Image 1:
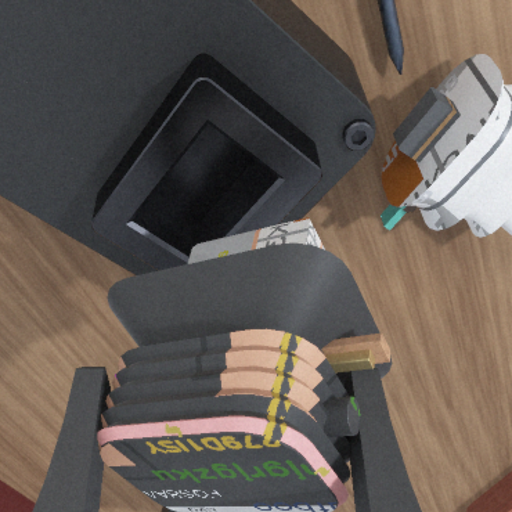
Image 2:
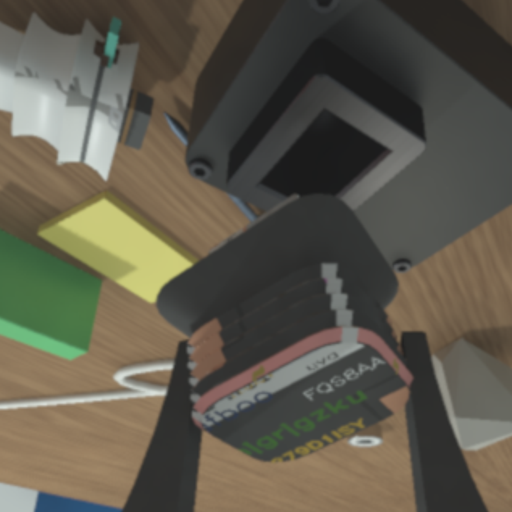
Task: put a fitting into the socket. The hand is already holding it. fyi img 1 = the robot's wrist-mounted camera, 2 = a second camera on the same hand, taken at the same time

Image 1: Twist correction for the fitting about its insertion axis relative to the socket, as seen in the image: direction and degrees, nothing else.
counterclockwise 24.7°
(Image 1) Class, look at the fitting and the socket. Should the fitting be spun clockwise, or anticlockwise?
anticlockwise
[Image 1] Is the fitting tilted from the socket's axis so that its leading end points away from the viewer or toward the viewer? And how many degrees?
Toward, 11.4 degrees
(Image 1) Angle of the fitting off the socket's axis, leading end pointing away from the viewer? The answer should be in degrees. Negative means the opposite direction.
-11.4
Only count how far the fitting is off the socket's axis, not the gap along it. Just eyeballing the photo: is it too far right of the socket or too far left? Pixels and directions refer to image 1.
It's too far right.
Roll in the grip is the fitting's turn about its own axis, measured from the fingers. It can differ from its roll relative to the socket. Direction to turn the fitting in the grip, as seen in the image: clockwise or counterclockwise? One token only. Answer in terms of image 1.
clockwise
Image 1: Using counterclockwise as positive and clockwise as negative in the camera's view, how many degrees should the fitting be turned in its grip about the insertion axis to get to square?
-27.6°
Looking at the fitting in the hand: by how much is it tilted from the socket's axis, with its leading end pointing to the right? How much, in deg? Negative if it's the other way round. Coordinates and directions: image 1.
12.9
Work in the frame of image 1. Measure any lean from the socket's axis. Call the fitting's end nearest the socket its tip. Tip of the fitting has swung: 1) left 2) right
2
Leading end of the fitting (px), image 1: (266, 258)
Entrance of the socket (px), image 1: (203, 202)
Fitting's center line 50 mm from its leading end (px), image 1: (218, 479)
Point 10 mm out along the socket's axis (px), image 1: (203, 227)
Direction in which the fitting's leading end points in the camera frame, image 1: [0.19, -0.85, 0.49]
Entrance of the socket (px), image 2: (321, 169)
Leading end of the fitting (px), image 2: (269, 242)
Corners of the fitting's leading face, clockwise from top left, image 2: (210, 248), (294, 194), (326, 235), (247, 283)
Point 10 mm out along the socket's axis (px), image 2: (321, 199)
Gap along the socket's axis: 22.4 mm
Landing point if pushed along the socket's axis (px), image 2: (272, 173)
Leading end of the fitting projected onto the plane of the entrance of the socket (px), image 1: (260, 199)
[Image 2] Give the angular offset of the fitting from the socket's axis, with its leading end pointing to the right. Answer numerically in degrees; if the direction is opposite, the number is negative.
-11.2
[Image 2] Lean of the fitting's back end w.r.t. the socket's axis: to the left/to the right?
Right
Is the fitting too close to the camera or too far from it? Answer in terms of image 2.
Too far
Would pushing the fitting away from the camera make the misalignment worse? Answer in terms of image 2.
Yes
